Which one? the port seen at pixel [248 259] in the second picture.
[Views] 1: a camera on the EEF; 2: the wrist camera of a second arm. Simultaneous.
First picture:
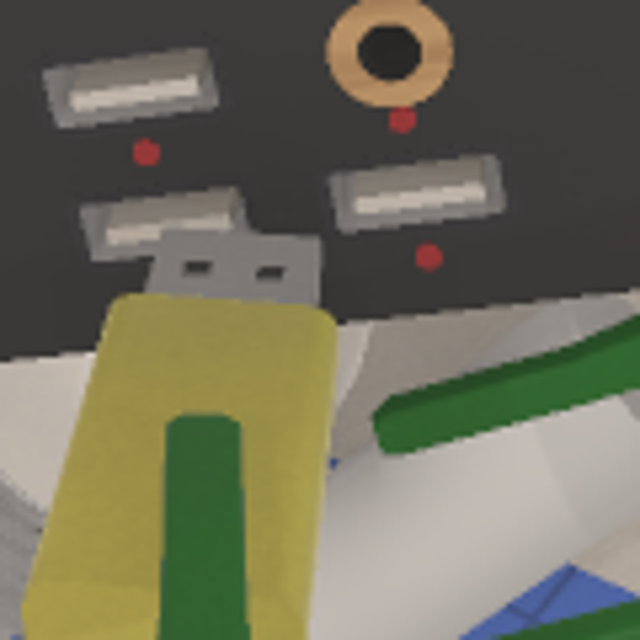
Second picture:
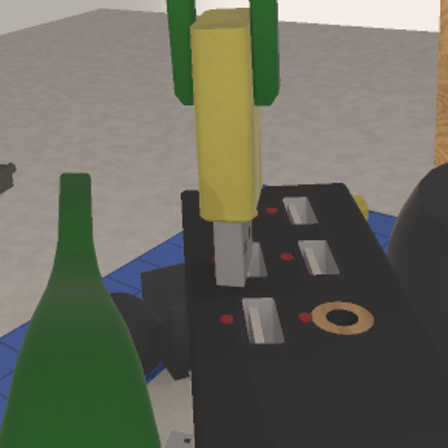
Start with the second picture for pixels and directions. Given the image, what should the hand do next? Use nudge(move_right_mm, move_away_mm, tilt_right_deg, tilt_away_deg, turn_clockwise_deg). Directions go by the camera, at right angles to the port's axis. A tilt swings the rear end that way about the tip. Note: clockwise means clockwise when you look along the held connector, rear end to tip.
nudge(2.4, 5.7, 0, 0, -13)
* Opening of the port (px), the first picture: (164, 225)
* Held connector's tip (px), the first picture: (241, 256)
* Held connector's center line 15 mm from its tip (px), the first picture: (218, 370)
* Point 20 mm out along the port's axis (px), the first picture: (123, 377)
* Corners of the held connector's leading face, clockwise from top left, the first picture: (162, 224), (322, 236), (320, 287), (162, 276)
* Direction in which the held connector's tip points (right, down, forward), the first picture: [0.12, -0.44, 0.89]
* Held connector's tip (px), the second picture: (235, 269)
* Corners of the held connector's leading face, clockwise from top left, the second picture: (226, 251), (252, 253), (244, 288), (215, 286)
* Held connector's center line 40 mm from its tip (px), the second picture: (225, 33)
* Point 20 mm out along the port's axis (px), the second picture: (245, 150)
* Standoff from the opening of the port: 1 mm
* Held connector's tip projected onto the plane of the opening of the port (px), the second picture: (235, 275)
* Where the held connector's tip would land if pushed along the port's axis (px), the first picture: (243, 248)
